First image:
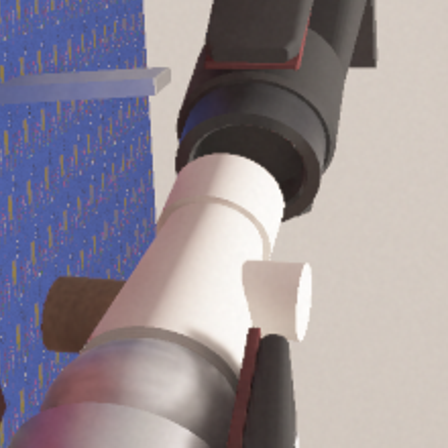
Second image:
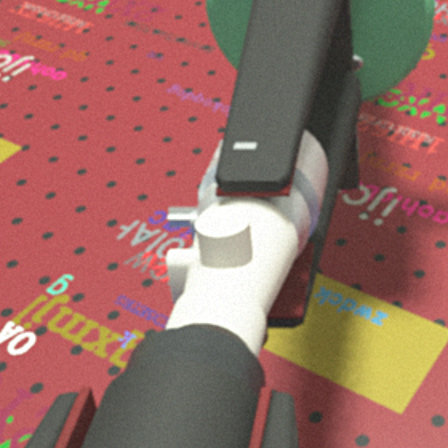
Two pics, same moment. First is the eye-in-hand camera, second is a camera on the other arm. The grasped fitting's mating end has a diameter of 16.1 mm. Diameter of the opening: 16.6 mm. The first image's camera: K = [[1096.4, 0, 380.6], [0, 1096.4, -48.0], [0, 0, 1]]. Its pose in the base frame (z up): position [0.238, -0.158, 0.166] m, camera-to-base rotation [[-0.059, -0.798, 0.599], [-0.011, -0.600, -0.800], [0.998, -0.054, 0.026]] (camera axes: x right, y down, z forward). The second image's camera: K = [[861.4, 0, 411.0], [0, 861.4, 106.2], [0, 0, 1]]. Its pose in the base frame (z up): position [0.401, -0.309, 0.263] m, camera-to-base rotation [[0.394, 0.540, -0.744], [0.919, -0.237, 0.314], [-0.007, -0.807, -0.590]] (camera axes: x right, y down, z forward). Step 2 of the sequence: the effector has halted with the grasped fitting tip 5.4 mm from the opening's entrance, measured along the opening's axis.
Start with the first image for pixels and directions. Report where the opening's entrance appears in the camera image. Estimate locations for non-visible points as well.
(247, 171)
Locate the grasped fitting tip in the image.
(229, 195)
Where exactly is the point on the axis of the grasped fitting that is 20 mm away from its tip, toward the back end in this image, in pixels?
(191, 301)
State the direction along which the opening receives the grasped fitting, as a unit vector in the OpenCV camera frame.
[0.05, -0.49, 0.87]
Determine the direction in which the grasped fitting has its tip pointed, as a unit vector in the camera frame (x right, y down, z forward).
[0.13, -0.48, 0.87]
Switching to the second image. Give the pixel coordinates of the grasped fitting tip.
(206, 359)
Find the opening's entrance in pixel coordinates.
(196, 377)
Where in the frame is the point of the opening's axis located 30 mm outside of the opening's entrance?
(233, 252)
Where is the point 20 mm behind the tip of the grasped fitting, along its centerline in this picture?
(232, 282)
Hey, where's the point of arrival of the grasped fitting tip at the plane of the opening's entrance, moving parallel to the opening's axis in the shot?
(199, 384)
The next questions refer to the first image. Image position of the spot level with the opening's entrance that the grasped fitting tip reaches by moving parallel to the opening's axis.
(236, 170)
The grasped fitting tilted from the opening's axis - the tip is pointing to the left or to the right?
Right
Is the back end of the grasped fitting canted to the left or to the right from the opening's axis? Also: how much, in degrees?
4.3° left
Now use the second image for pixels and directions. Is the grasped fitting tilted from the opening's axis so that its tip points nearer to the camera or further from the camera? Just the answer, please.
Nearer
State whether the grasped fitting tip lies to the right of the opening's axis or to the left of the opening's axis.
Right
